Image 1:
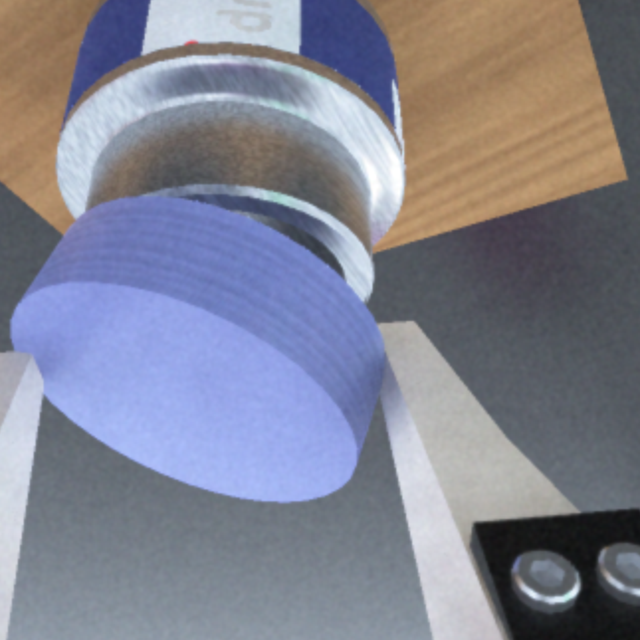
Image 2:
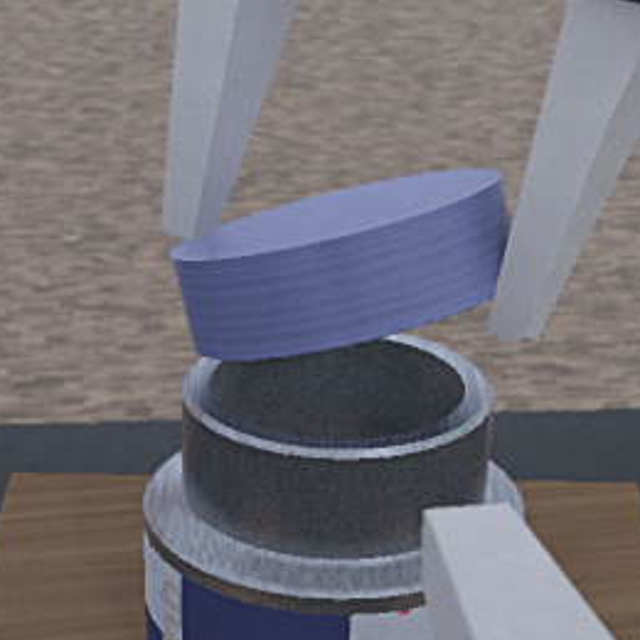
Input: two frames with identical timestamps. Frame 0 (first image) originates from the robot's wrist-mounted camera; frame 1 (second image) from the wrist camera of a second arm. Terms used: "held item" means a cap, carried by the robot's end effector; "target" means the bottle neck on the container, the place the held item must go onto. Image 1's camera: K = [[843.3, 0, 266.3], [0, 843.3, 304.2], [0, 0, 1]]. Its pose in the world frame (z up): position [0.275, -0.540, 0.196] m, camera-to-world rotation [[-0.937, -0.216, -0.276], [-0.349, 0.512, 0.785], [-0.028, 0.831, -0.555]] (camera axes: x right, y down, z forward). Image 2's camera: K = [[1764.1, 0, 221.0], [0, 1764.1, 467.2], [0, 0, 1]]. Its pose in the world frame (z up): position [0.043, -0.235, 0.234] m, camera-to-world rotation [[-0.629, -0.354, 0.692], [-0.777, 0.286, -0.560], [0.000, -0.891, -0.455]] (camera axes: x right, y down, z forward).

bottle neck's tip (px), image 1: [224, 288]
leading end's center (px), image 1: [219, 322]
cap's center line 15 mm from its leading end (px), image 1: [183, 397]
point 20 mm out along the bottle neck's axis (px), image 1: [217, 388]
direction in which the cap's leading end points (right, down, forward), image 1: [0.34, -0.75, 0.56]
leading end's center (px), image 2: [356, 309]
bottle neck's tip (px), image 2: [336, 383]
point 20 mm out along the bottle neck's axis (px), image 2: [340, 271]
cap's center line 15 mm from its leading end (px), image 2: [336, 222]
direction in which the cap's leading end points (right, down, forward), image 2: [0.24, 0.94, 0.25]
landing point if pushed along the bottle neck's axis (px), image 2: [353, 370]
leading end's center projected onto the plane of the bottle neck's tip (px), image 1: [223, 267]

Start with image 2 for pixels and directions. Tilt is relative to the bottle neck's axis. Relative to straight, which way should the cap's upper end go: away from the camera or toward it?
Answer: Its upper end should go toward the camera.

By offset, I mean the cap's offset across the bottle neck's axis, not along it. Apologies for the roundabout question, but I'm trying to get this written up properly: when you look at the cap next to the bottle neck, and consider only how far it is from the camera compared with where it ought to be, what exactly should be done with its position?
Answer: Move it closer to the camera

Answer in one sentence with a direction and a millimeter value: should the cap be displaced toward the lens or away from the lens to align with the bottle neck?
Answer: It should be displaced 5.7 mm toward the lens.

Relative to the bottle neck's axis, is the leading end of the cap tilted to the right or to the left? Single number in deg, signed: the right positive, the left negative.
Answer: 14.9

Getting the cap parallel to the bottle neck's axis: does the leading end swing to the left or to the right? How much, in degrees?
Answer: left, 14.9 degrees
